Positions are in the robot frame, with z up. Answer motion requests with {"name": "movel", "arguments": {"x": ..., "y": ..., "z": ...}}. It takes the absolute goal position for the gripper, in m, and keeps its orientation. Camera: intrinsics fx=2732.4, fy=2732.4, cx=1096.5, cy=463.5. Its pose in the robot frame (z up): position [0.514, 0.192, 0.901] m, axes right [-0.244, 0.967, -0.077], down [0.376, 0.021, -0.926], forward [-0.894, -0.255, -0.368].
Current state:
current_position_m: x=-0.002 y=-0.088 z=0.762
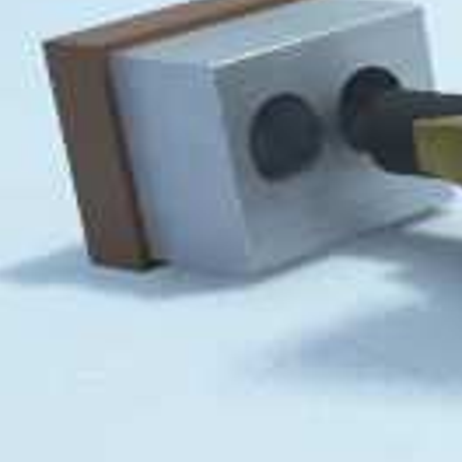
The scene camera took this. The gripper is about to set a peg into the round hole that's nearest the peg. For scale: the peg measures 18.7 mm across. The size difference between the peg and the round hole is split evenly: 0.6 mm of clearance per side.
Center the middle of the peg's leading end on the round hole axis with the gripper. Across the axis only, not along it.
{"name": "movel", "arguments": {"x": -0.002, "y": -0.088, "z": 0.766}}
